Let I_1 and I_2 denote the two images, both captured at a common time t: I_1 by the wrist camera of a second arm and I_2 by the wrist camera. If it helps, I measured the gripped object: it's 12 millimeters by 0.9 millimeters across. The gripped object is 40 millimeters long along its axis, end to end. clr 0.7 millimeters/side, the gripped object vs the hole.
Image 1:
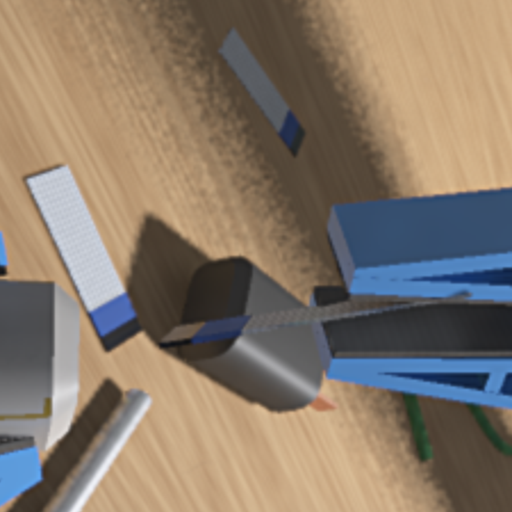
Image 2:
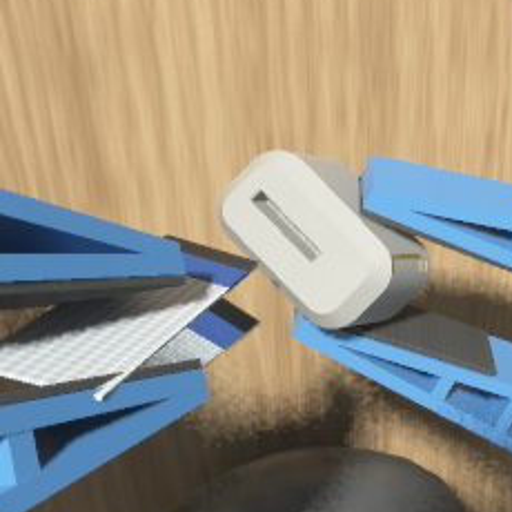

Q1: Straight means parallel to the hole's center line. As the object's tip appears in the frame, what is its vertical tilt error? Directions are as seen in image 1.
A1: Tip tilted down

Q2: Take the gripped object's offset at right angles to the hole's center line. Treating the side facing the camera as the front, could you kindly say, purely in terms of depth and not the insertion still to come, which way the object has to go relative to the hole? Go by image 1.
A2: Toward the front

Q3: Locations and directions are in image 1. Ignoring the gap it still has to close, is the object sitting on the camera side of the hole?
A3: No

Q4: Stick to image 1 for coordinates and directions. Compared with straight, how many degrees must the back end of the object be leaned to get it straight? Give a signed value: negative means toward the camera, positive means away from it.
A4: +20°

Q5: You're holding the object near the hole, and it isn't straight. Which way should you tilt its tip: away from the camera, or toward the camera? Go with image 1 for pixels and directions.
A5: toward

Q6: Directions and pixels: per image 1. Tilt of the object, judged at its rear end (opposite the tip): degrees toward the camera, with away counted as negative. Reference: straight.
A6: 20°

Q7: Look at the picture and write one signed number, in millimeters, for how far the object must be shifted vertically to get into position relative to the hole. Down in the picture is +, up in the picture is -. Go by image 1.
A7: +5.0 mm
